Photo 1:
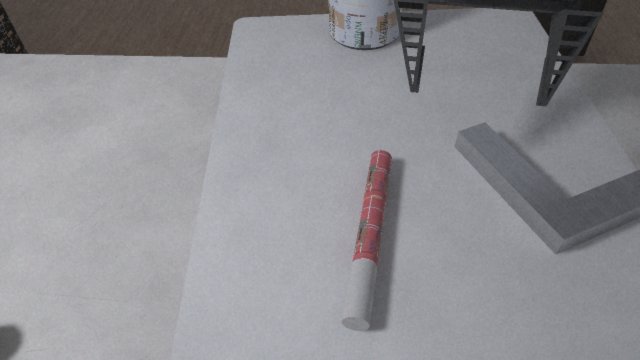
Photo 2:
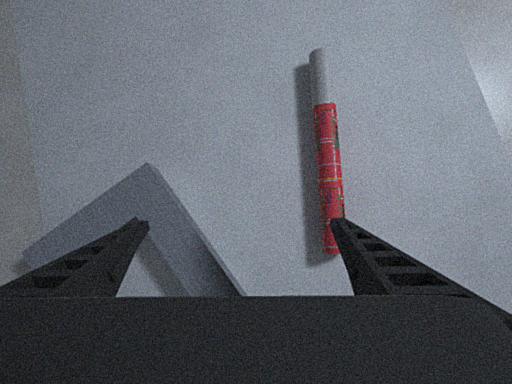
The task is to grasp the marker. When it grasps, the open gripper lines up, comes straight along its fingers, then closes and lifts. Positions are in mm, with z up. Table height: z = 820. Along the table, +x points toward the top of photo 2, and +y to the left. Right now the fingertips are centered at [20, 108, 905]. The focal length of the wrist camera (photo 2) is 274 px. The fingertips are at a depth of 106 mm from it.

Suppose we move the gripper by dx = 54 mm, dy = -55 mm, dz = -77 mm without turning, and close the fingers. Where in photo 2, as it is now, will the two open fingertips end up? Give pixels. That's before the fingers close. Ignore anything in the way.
[278, 147] and [380, 145]

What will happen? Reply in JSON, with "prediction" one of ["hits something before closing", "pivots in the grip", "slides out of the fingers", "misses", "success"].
{"prediction": "success"}

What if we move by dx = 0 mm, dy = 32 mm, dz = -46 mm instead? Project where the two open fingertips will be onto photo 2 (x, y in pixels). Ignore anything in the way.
[126, 226] and [251, 224]

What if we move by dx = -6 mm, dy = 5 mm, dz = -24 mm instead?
[159, 237] and [307, 235]

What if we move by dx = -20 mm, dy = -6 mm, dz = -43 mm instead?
[191, 264] and [322, 262]

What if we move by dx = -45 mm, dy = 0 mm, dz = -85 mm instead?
[198, 295] and [302, 294]

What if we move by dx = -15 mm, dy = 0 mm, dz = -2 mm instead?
[150, 262] and [329, 260]

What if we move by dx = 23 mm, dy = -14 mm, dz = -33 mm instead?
[204, 182] and [339, 179]

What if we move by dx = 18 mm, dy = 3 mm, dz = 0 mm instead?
[144, 178] and [320, 175]

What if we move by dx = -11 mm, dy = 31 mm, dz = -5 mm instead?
[77, 252] and [250, 250]
